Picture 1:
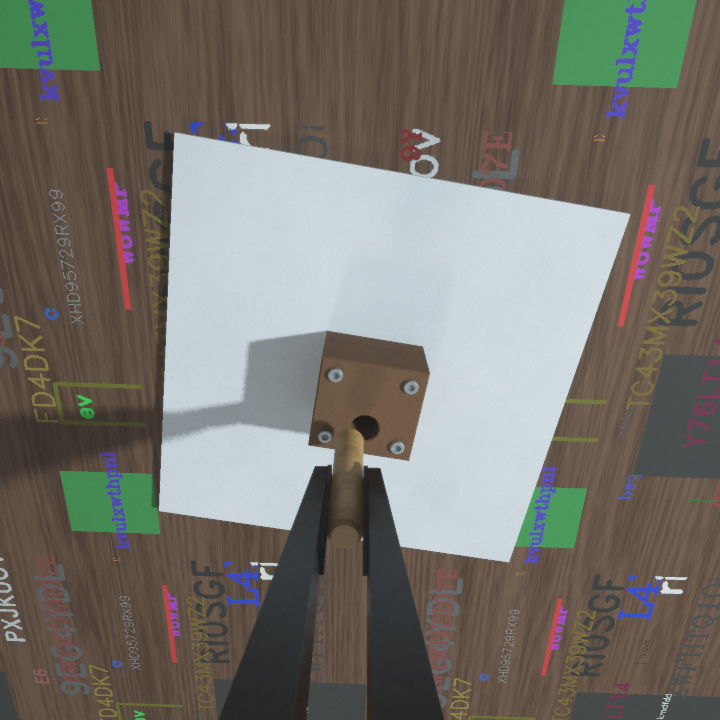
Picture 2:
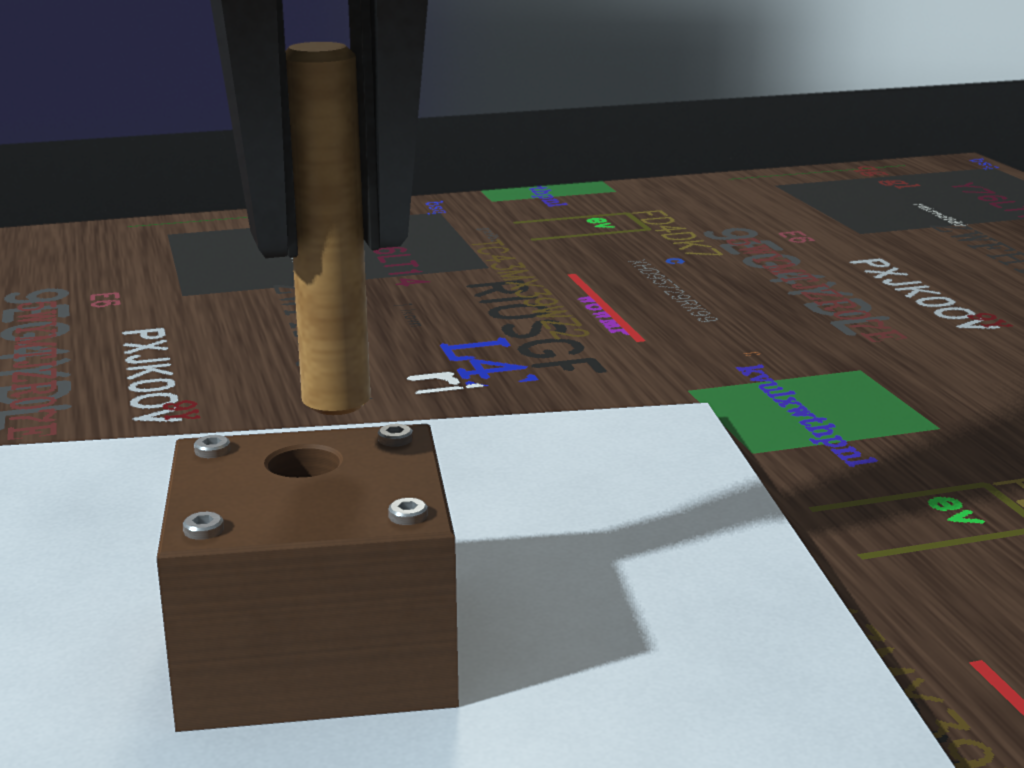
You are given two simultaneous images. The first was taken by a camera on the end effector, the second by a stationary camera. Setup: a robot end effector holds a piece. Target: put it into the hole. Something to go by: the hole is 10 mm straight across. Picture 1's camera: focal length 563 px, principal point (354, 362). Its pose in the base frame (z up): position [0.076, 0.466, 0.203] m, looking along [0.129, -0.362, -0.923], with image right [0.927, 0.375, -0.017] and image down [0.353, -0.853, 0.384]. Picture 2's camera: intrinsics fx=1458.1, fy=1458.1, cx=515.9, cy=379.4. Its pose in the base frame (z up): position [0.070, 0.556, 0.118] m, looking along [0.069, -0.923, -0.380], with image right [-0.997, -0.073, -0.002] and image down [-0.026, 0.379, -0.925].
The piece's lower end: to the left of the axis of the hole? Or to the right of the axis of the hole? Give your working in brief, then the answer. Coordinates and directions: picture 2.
Tip at (336, 404), hole at (303, 460)
Gap along the axis ≈ 7.8 mm
Pushed straight in, it lands at (339, 456)
Its miss has a component of 36.0 px to the right
Scale that way ≈ 7.23 px/mm
Offset = 36.0 / 7.23 = 5.0 mm
Answer: right

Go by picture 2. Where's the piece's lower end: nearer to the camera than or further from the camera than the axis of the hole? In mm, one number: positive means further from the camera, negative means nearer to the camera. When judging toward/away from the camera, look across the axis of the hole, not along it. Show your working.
Picture 2: tip at (336, 404), hole at (303, 460)
Picture 1: tip at (349, 439), hole at (364, 428)
Let g be the gap along the axis, d the offset away from picture 2's camera, and s the offset to the right in picture 2
s ≈ 5.0 mm
In picture 2 it looks 7.3 mm out along the axis: 0.9 g + 0.43 d - 0.01 s = 7.3
In picture 1 it looks 3.6 mm out along the axis: 0.49 g + 0.86 d - 0.15 s = 3.6
Solving: g = 7.9 mm, d = 0.6 mm
Answer: 0.6

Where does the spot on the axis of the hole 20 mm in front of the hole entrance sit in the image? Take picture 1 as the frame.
(364, 459)

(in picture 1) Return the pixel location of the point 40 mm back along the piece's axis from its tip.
(345, 514)

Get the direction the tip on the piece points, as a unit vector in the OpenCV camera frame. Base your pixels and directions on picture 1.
[0.02, -0.38, 0.92]

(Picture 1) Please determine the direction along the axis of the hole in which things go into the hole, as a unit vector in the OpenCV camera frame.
[0.02, -0.38, 0.92]

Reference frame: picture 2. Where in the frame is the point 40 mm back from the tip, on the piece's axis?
(321, 116)

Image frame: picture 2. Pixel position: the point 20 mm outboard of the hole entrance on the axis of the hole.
(295, 325)

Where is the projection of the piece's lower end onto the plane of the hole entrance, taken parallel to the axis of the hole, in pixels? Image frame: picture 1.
(350, 427)
